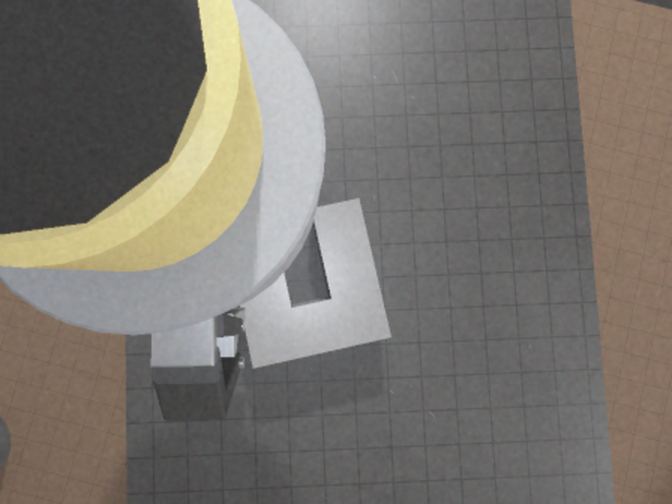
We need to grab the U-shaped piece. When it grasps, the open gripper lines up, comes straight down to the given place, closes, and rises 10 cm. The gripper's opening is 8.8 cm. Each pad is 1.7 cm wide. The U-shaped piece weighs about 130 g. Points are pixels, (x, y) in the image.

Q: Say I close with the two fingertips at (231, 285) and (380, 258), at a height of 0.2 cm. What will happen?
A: It's held firmly, and lifts cleanly.
